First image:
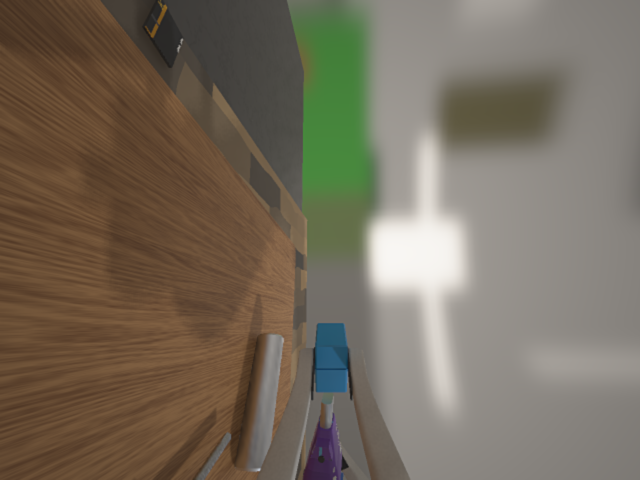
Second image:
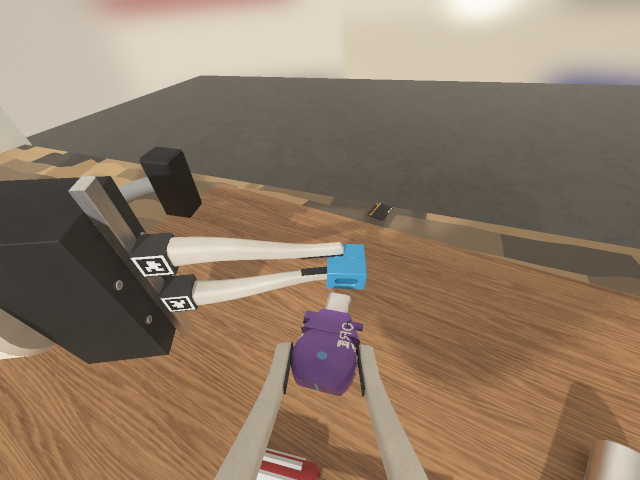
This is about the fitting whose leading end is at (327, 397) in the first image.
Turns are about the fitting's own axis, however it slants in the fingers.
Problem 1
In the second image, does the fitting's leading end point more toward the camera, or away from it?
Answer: Away

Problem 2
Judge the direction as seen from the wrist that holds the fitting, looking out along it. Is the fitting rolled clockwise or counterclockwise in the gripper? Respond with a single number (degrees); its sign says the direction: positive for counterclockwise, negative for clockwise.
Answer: +7
